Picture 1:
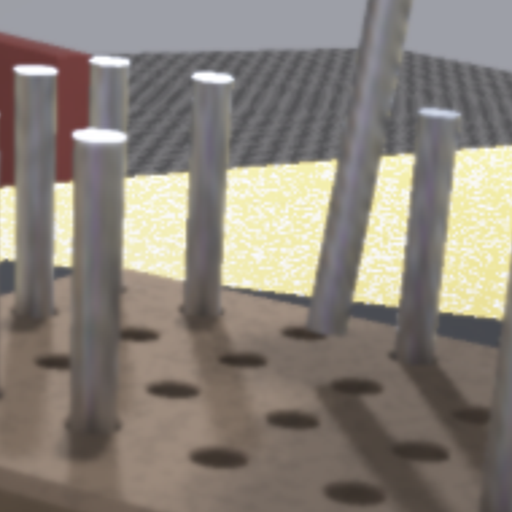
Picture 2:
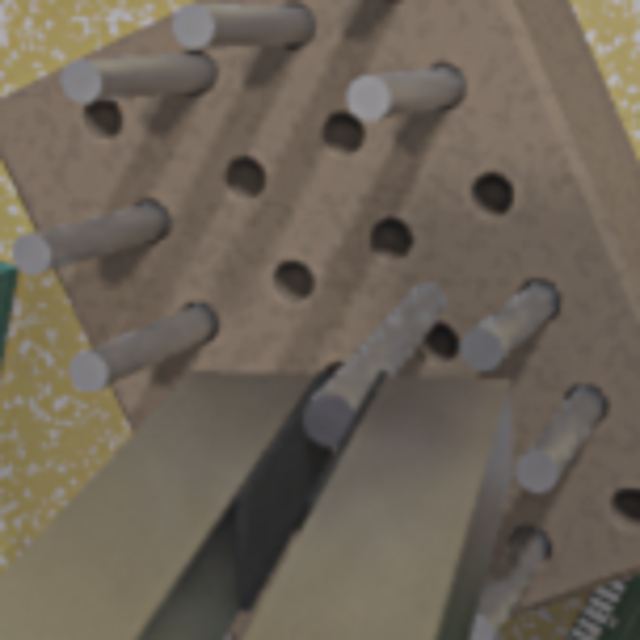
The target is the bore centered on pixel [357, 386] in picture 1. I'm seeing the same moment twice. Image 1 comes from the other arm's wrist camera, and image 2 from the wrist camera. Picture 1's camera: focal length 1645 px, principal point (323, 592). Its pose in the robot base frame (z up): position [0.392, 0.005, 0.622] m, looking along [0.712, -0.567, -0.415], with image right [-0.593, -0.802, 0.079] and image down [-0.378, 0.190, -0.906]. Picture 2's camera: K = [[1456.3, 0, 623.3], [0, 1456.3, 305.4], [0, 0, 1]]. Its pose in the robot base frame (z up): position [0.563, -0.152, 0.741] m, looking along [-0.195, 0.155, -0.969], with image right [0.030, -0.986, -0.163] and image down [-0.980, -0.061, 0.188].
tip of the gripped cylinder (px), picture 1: (326, 330)
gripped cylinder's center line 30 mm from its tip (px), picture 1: (381, 43)
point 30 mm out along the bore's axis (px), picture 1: (384, 95)
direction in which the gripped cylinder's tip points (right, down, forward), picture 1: [-0.19, 0.92, 0.33]
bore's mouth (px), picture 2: (437, 343)
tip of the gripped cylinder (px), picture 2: (427, 300)
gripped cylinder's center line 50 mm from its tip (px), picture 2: (338, 409)
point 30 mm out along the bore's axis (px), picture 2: (355, 404)
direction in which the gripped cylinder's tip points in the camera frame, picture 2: [0.02, -0.19, 0.98]
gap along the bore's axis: 4.4 mm
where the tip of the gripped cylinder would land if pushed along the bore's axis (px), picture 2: (438, 294)
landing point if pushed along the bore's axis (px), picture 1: (322, 369)
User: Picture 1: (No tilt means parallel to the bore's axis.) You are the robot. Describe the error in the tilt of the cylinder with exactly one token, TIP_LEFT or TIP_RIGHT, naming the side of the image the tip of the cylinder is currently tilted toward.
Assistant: TIP_LEFT
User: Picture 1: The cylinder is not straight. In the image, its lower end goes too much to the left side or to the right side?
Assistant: left
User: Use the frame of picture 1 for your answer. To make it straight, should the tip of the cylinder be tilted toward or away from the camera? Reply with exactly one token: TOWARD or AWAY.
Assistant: AWAY
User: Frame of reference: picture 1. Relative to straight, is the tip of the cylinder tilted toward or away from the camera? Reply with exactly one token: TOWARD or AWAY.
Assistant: TOWARD
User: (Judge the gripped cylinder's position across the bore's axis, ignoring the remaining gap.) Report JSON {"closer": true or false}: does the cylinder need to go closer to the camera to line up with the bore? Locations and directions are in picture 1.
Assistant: {"closer": true}
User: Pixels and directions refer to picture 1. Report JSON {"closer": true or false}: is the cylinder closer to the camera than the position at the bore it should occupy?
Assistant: {"closer": false}
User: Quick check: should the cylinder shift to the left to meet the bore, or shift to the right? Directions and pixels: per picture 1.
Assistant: It should shift to the right.
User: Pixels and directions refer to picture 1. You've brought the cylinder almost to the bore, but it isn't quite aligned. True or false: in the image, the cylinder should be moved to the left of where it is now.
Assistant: False
